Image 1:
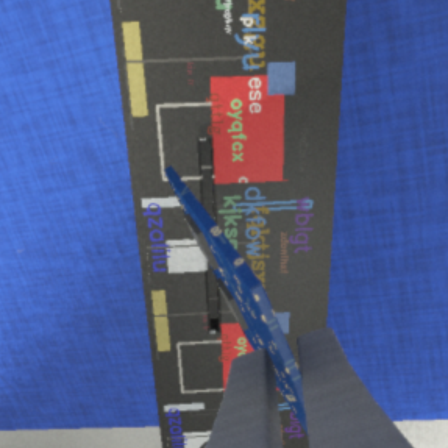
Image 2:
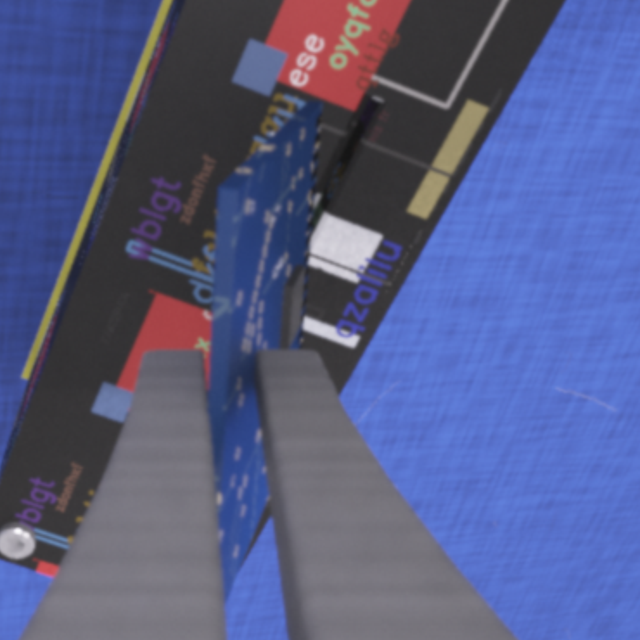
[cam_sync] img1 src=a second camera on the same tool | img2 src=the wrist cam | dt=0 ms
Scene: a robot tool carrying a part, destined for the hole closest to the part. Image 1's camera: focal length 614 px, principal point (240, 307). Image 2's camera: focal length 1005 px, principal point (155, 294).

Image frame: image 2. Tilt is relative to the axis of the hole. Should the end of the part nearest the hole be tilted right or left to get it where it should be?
left

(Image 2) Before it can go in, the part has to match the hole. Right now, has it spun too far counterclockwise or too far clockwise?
counterclockwise

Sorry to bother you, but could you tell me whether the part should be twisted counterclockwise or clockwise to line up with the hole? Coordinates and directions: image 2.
Clockwise

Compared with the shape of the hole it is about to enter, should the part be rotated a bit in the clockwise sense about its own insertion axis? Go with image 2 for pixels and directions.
Yes

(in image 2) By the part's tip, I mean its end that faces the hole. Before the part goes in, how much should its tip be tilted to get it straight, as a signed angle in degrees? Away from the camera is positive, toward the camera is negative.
-10.3°
